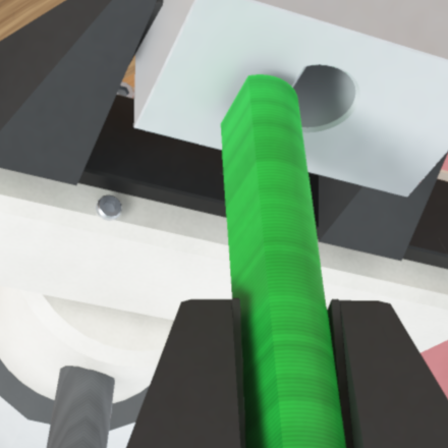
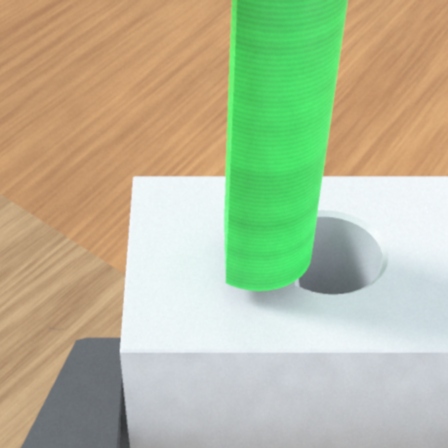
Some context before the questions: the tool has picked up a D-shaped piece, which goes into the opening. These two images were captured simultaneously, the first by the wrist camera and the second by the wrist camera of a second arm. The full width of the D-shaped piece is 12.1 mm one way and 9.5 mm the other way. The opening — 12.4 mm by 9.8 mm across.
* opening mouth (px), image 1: (313, 99)
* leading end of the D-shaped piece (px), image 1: (255, 106)
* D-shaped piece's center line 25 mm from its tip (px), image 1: (269, 244)
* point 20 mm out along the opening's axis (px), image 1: (328, 205)
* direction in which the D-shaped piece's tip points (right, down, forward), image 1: [-0.01, -0.80, 0.59]
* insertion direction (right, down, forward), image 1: [0.00, -0.80, 0.59]
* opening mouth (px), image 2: (328, 250)
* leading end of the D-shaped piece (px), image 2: (256, 250)
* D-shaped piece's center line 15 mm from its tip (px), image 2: (264, 141)
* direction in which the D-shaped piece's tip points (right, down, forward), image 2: [-0.01, 0.67, 0.74]
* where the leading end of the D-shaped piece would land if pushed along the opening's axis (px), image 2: (255, 264)
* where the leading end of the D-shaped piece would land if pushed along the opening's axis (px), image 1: (254, 95)
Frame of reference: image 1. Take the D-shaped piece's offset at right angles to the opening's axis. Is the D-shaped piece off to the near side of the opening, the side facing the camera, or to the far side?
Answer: near
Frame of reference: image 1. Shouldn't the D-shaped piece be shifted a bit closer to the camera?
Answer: No
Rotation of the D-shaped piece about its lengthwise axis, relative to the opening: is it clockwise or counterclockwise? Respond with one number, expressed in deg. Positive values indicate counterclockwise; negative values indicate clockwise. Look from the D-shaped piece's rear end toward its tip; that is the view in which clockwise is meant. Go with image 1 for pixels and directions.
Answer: 0.0
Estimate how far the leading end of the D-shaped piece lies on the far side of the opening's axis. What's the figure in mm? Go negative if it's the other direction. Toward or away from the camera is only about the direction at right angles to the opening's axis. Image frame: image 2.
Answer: -3
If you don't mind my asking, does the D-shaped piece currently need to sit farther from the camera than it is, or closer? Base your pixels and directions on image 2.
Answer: farther
